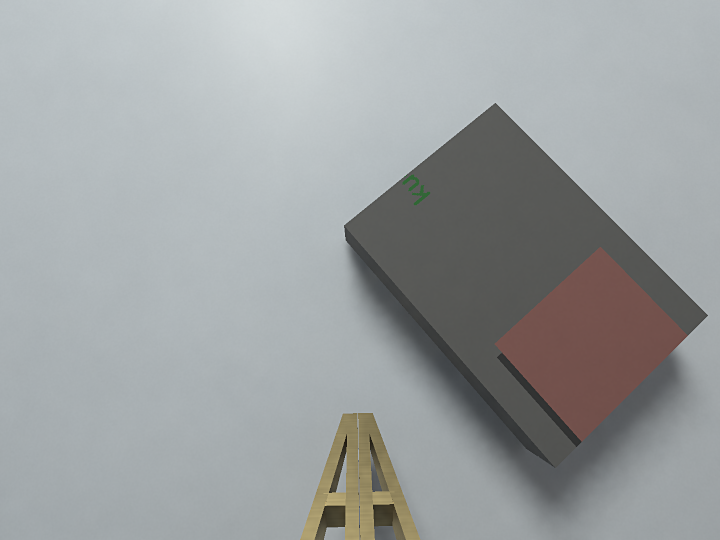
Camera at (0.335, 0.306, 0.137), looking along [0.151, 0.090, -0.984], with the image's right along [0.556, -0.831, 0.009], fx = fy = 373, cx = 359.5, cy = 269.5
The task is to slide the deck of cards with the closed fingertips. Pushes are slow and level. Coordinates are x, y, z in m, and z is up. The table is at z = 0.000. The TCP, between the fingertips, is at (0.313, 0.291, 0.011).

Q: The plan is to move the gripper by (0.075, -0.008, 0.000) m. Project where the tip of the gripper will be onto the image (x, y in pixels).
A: (496, 242)

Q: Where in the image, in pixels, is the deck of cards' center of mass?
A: (510, 274)

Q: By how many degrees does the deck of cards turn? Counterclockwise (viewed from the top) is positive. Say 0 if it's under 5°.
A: -20
